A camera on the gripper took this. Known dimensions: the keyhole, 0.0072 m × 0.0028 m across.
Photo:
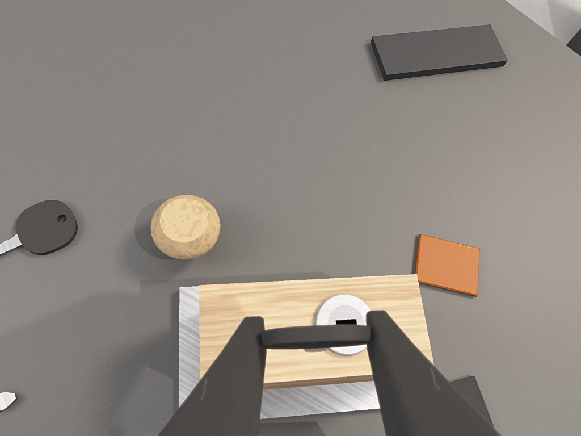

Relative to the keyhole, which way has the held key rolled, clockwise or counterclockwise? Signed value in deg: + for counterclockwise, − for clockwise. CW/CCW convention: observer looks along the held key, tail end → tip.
-2
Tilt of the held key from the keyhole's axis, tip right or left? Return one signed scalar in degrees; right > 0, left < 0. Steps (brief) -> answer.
Tip at [316, 348]
30 mm back along its center line: [315, 340]
If it were straight, that would be at [336, 331]
The difference has a component of 20.8 px left
At about 4.18 px/mm, that's 20.8 / 4.18 = 5.0 mm
Its tail end leans asin(5.0 / 30) = 10° that way, so its tip points right
Answer: 10
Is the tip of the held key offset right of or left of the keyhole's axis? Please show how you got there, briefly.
Tip at [316, 348], keyhole at [346, 323]
Gap along the axis ≈ 16.3 mm
Pushed straight in, it lands at [308, 355]
Its miss has a component of 39.1 px left
Scale that way ≈ 2.98 px/mm
Offset = 39.1 / 2.98 = 13.1 mm
Answer: left
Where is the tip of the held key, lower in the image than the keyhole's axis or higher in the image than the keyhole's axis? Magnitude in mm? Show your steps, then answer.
Tip at [316, 348], keyhole at [346, 323]
Gap along the axis ≈ 16.3 mm
Pushed straight in, it lands at [308, 355]
Its miss has a component of 32.2 px down in the image
Scale that way ≈ 3.09 px/mm
Offset = 32.2 / 3.09 = 10.4 mm
Answer: lower, 10.4 mm
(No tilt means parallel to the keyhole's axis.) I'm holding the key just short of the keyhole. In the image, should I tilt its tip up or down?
Down
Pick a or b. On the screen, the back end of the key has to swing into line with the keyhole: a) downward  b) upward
b
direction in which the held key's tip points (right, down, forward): [0.06, 0.32, 0.95]
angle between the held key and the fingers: 38 degrees
